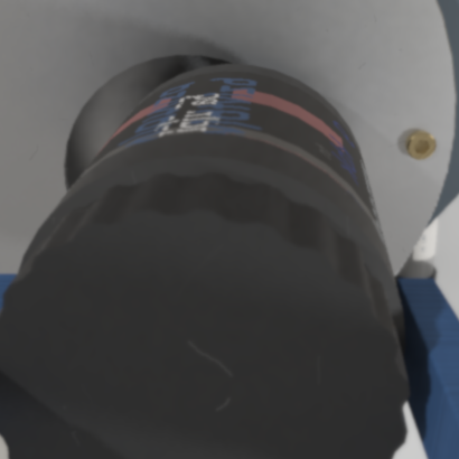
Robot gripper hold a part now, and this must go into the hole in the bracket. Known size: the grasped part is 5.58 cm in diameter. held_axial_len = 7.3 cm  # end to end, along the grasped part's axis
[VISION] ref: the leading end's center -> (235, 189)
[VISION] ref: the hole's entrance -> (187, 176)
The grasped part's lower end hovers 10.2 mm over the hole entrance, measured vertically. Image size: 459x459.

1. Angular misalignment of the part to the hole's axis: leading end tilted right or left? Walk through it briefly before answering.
Leading end at (235, 189)
50 mm back along its center line: (209, 308)
If it were straight, that would be at (243, 320)
The difference has a component of 34.4 px left
At about 6.52 px/mm, that's 34.4 / 6.52 = 5.3 mm
Its rear end leans asin(5.3 / 50) = 6° that way, so its leading end points right
Answer: right
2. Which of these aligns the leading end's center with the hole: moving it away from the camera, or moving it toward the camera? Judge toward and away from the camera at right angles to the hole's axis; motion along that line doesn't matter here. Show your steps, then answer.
Leading end at (235, 189), hole at (187, 176)
Gap along the axis ≈ 10.2 mm
Pushed straight in, it lands at (234, 171)
Its miss has a component of 6.2 px toward the camera
Scale that way ≈ 4.0 px/mm
Offset = 6.2 / 4.0 = 1.6 mm
Answer: away
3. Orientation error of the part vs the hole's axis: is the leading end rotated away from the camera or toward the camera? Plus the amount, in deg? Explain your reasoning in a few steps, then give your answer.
Leading end at (235, 189)
50 mm back along its center line: (209, 308)
If it were straight, that would be at (243, 320)
The difference has a component of 10.9 px toward the camera
At about 5.51 px/mm, that's 10.9 / 5.51 = 2.0 mm
Its rear end leans asin(2.0 / 50) = 2° that way, so its leading end points away from the camera
Answer: away, 2°
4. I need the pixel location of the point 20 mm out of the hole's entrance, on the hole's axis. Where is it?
(184, 214)
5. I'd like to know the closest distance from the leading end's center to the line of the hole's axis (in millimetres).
10.8 mm
